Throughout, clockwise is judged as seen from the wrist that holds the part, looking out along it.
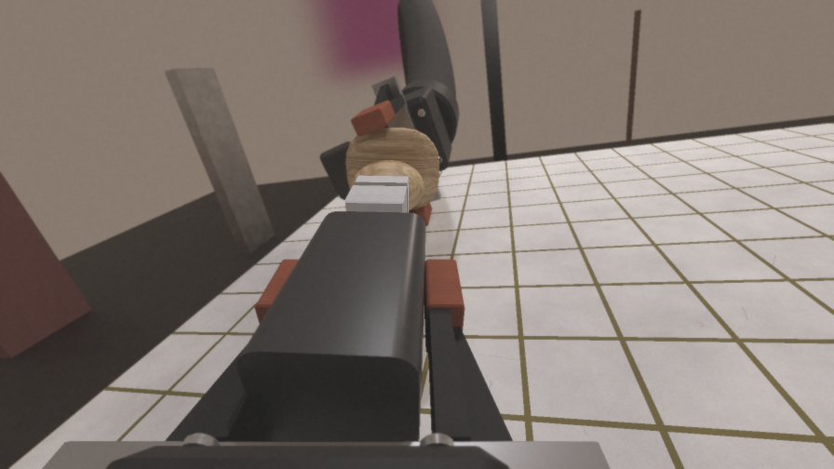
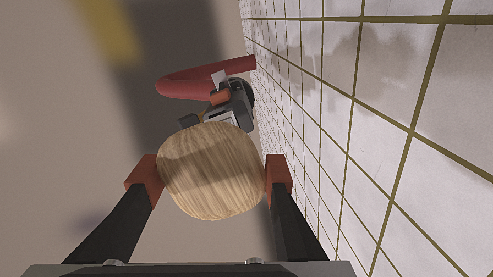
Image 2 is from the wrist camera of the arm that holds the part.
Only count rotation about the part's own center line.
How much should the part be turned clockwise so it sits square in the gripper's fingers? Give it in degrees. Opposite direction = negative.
21
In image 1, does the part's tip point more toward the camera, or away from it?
Toward
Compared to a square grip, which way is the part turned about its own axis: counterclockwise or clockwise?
Counterclockwise
